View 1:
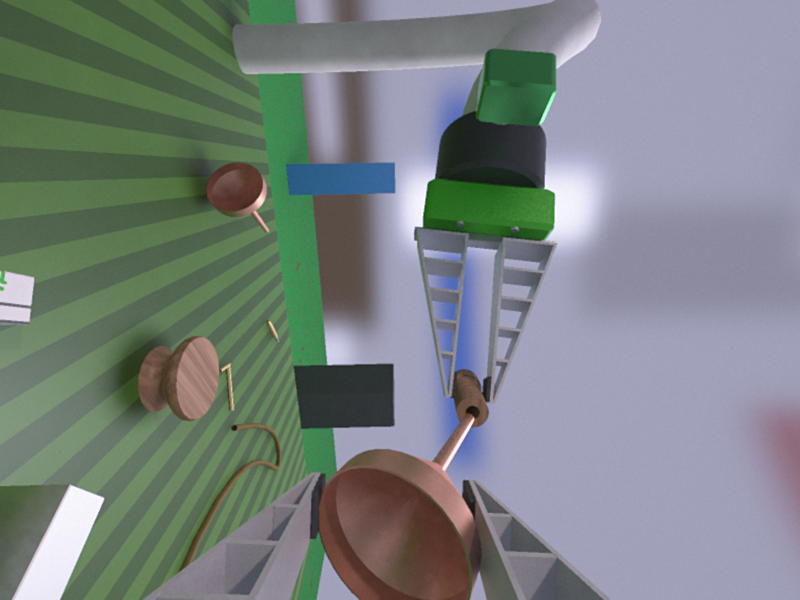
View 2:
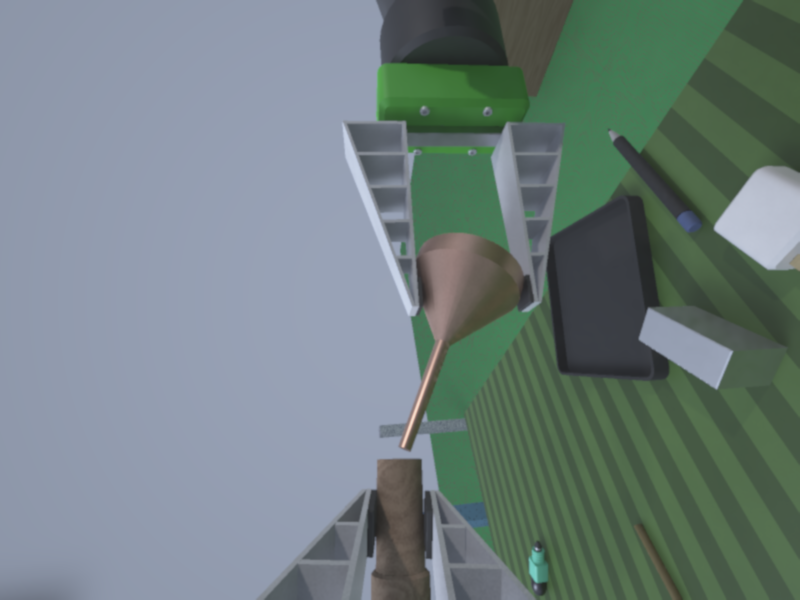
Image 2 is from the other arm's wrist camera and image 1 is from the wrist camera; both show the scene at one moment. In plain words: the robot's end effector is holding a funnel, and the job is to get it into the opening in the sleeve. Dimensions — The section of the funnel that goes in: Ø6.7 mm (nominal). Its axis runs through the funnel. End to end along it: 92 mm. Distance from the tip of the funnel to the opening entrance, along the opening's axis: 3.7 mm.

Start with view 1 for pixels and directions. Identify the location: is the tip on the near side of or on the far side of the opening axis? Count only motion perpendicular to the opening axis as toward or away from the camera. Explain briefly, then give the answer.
View 1: tip at (469, 418), opening at (472, 412)
View 2: tip at (404, 449), opening at (399, 459)
Let g be the gap along the axis, d the offset away from view 1's camera, and s the offset to the right in view 1
s ≈ -2.6 mm
In view 1 it looks 2.4 mm out along the axis: 0.41 g + 0.91 d + 0.01 s = 2.4
In view 2 it looks 3.7 mm out along the axis: 1.0 g - 0.02 d + 0.01 s = 3.7
Solving: g = 3.7 mm, d = 1.0 mm
Answer: far side
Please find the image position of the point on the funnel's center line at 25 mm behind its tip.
(454, 441)
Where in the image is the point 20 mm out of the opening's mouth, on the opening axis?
(477, 429)
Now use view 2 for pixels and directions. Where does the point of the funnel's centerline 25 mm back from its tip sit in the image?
(425, 390)
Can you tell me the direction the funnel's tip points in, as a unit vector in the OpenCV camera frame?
[-0.36, 0.80, -0.48]
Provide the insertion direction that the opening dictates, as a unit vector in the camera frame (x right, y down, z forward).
[0.01, 0.91, -0.42]
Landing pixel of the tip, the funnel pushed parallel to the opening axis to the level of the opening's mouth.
(404, 459)
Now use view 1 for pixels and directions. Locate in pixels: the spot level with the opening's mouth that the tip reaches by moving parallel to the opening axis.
(468, 415)
